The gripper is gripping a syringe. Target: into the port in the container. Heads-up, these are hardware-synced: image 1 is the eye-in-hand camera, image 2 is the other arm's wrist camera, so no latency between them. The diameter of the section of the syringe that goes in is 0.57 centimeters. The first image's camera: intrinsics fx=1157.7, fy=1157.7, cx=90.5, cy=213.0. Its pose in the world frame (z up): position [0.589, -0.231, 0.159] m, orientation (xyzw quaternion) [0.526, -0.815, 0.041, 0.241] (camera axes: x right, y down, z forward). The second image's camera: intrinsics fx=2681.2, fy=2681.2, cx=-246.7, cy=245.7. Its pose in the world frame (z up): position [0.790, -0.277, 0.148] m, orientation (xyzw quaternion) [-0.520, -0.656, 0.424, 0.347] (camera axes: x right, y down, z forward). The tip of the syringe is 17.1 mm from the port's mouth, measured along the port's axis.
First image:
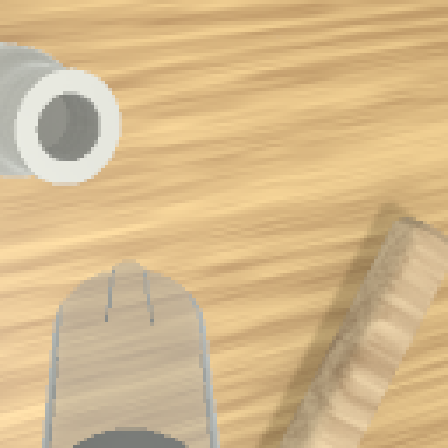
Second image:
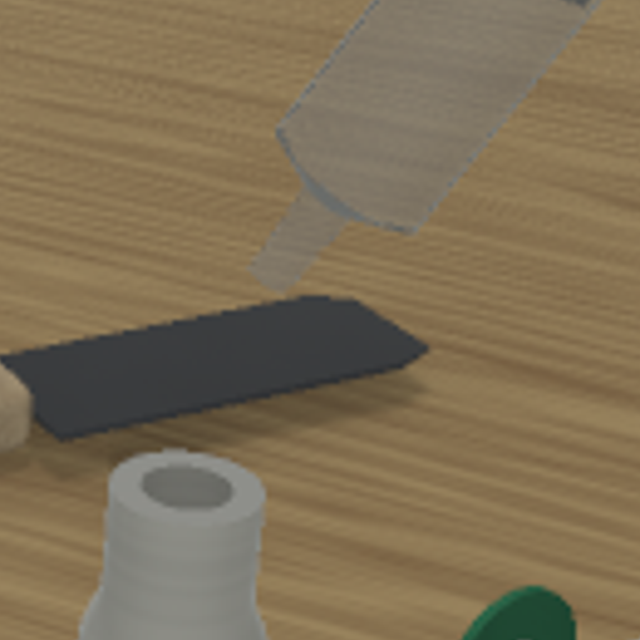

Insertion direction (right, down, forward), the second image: [-0.01, 0.92, 0.40]
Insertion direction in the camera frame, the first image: [-0.44, -0.19, 0.88]
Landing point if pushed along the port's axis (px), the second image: (252, 424)
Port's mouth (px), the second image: (186, 487)
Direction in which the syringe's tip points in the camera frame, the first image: [0.02, -0.45, 0.89]
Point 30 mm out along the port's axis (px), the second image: (211, 217)
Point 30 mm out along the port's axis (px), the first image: (180, 159)
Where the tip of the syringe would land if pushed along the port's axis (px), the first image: (72, 247)
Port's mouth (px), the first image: (69, 127)
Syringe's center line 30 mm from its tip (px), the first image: (130, 420)
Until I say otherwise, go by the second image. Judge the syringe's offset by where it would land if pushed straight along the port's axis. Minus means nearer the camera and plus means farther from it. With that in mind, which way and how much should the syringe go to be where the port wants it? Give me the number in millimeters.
-16 mm
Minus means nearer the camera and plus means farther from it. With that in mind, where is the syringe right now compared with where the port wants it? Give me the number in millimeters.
+16 mm
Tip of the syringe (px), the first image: (129, 275)
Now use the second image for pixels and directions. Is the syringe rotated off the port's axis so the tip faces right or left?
Left
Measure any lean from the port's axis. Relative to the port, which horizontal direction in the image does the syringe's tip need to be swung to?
Right
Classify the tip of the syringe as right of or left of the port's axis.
Right
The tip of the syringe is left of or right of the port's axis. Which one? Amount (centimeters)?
Right, 0.6 cm
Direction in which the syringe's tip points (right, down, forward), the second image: [-0.52, 0.76, 0.38]
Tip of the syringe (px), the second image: (267, 279)
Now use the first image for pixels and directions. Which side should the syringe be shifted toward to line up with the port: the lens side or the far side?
the lens side
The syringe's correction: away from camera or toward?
Toward the camera.
